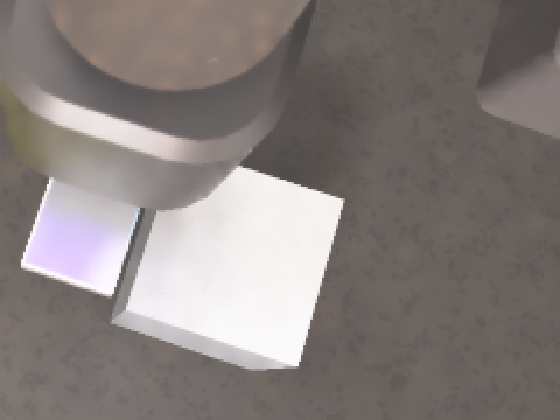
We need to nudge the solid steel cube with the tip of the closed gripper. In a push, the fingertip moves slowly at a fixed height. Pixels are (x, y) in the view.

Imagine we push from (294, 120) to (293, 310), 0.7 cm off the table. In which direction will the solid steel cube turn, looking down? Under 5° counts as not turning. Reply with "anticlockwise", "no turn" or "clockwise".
clockwise
